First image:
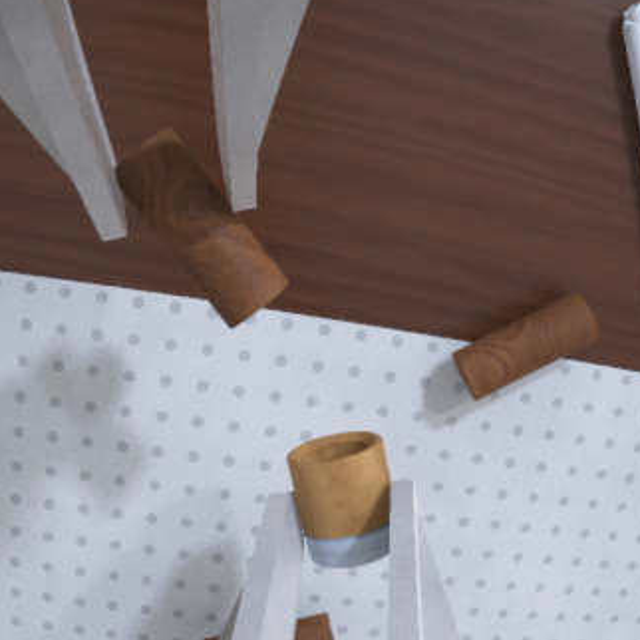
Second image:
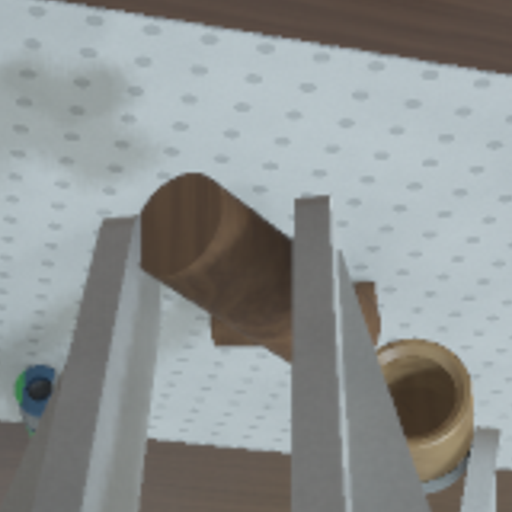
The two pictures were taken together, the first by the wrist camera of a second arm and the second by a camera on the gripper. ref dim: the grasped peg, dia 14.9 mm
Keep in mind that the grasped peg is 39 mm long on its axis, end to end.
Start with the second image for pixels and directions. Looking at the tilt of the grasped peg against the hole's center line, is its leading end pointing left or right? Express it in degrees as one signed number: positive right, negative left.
26

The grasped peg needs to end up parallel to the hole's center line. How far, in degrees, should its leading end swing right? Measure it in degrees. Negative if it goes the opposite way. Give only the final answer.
-26

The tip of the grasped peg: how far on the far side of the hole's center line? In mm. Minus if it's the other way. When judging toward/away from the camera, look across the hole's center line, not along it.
-3.6

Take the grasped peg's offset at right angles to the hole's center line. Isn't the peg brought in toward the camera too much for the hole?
Yes
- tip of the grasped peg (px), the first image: [259, 305]
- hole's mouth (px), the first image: [334, 446]
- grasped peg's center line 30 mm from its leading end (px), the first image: [166, 185]
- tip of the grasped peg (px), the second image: [337, 335]
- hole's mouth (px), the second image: [411, 391]
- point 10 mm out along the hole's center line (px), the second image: [407, 367]
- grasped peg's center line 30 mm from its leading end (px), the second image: [216, 251]
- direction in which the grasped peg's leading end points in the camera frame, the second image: [0.49, 0.51, 0.70]
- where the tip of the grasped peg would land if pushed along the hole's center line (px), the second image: [358, 421]
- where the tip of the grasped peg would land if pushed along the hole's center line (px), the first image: [293, 462]
